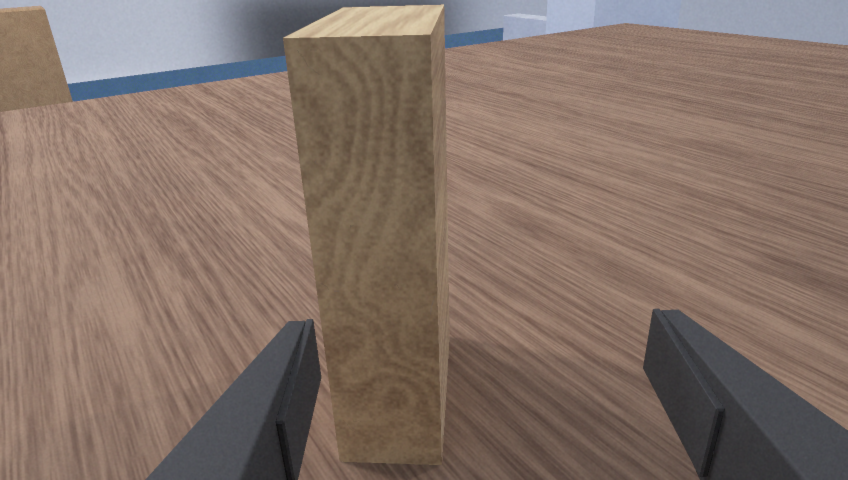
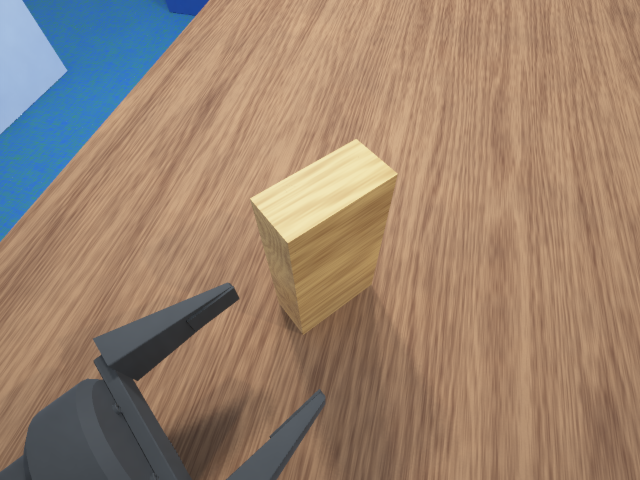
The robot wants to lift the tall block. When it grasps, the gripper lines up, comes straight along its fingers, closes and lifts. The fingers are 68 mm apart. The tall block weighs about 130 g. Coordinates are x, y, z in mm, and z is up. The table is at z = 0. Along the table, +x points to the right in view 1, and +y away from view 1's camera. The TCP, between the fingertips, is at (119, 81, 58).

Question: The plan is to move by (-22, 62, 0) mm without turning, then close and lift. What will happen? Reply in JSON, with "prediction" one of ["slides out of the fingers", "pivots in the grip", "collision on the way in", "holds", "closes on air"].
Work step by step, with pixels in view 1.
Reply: Open fingertips: (279, 223) and (505, 216)
Their height above the table: 59 mm
Way in: clear.
The fingers overlap it by 40 mm from their tips.
Width at the pads: 31 mm
Once gripped, the pads press on it head-on.
Weight: about 130 g
Center of mass: (391, 233)
The pads can hold that.
Answer: {"prediction": "holds"}

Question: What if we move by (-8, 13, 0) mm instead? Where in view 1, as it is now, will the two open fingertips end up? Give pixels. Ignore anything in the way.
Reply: (290, 313) and (589, 304)

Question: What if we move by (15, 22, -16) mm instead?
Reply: (396, 345) and (668, 337)

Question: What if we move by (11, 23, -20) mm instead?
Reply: (384, 354) and (649, 347)

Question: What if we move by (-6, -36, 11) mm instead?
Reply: (230, 441) and (703, 428)
